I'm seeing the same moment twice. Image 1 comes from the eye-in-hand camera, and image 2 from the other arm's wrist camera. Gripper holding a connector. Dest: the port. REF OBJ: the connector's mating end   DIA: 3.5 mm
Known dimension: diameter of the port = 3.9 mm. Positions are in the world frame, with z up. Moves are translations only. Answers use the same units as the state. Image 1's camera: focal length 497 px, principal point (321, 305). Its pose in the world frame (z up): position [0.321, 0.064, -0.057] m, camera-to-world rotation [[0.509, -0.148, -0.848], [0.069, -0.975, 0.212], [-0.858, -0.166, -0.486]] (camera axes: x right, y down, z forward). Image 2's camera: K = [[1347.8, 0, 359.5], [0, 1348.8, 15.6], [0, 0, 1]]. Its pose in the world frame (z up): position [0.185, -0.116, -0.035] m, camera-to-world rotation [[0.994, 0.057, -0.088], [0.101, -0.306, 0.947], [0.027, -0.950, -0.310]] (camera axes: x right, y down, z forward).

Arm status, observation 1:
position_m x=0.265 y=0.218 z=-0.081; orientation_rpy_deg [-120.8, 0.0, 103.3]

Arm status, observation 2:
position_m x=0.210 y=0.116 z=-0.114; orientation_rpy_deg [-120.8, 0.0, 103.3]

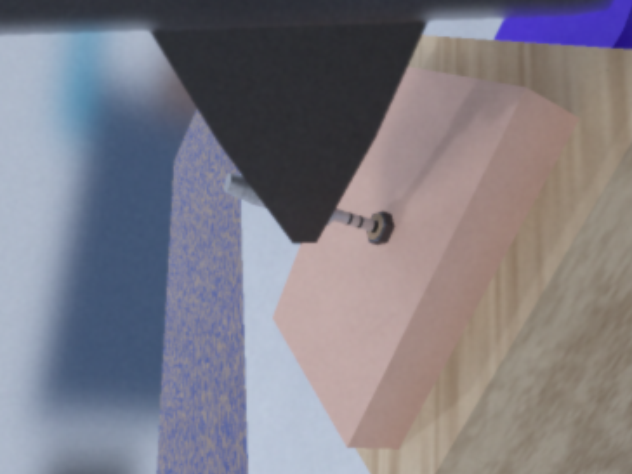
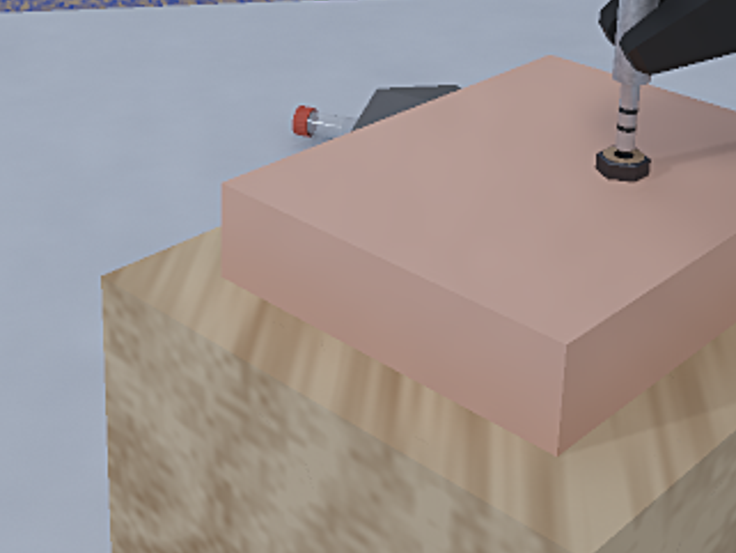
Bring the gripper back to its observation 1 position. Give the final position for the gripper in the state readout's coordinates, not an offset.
x=0.265 y=0.218 z=-0.081

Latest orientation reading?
[-120.8, 0.0, 103.3]

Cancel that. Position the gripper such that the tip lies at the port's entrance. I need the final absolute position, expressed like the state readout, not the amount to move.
x=0.210 y=0.116 z=-0.115

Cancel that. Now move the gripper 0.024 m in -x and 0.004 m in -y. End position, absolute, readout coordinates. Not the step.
x=0.186 y=0.112 z=-0.114
